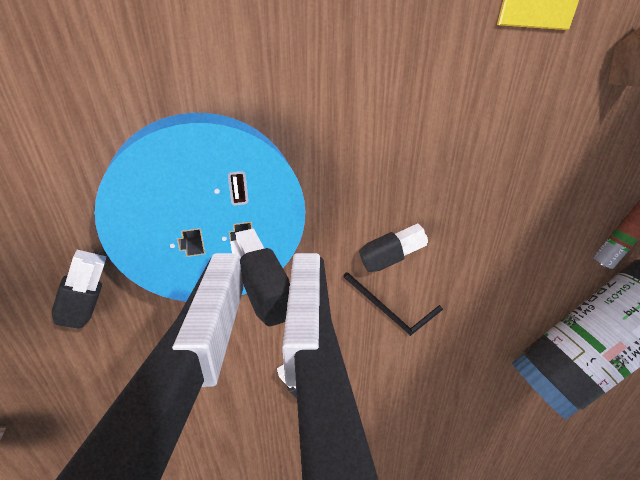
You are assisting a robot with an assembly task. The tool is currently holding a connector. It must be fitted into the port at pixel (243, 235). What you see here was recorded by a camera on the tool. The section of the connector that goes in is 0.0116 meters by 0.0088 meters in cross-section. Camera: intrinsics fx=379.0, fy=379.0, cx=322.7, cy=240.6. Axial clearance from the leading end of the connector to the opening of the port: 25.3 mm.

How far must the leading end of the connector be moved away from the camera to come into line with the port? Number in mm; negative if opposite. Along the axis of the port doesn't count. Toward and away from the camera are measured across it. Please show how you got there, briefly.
Tip at (245,243), port at (243,235)
Gap along the axis ≈ 25.3 mm
Pushed straight in, it lands at (238,212)
Its miss has a component of 23.6 px towards the camera
Scale that way ≈ 2.05 px/mm
Offset = 23.6 / 2.05 = 11.5 mm
So: 11.5

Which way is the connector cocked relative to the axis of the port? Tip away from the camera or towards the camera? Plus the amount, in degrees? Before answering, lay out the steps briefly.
Tip at (245,243)
30 mm back along its center line: (271,296)
If it were straight, that would be at (258,293)
The difference has a component of 7.0 px away from the camera
At about 2.54 px/mm, that's 7.0 / 2.54 = 2.8 mm
Its back end leans asin(2.8 / 30) = 5° that way, so its tip points towards the camera
So: towards, 5°

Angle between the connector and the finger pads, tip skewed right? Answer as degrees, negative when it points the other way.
-25

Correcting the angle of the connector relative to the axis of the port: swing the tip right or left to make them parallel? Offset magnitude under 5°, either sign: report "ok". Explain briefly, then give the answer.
Tip at (245,243)
30 mm back along its center line: (271,296)
If it were straight, that would be at (258,293)
The difference has a component of 12.9 px right
At about 3.33 px/mm, that's 12.9 / 3.33 = 3.9 mm
Its back end leans asin(3.9 / 30) = 7° that way, so its tip points left
So: right

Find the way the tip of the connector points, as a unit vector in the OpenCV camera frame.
[-0.42, -0.54, 0.73]

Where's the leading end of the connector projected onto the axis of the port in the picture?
(251,268)
